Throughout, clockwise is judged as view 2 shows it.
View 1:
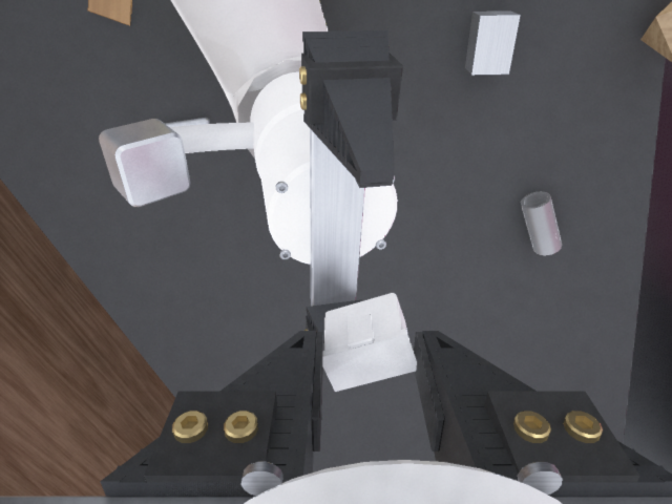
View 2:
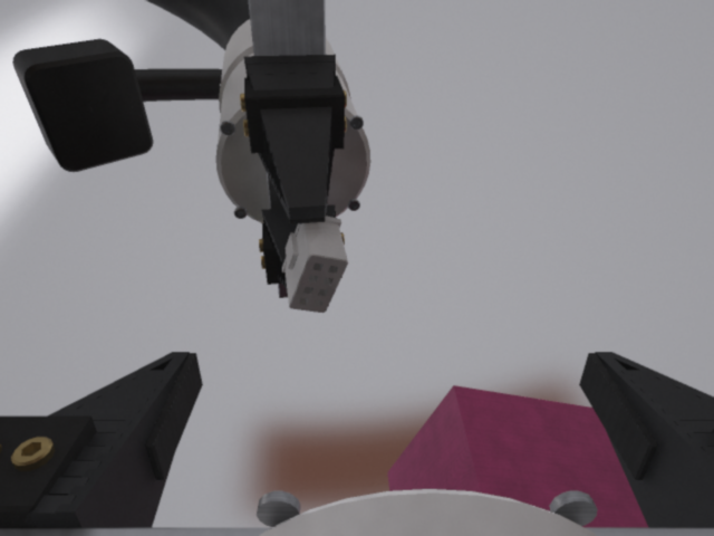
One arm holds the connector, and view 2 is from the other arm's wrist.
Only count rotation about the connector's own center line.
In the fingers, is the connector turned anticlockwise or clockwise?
clockwise
